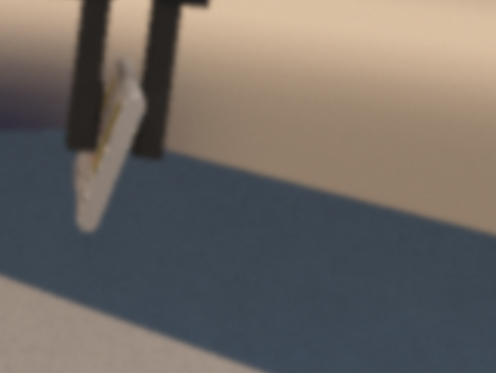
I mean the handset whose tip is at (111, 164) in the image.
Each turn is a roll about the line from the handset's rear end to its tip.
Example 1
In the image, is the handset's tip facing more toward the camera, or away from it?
toward

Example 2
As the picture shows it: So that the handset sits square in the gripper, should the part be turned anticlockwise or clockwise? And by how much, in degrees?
15° anticlockwise

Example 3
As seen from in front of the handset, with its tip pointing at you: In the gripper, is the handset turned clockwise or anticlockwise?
clockwise
